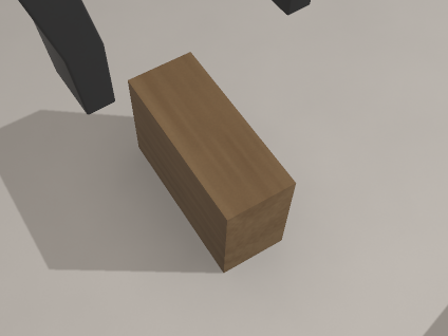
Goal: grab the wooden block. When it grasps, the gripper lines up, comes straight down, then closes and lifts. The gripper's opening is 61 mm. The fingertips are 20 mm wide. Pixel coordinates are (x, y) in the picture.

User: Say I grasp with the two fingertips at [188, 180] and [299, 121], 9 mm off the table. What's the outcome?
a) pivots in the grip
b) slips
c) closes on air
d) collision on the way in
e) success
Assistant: d
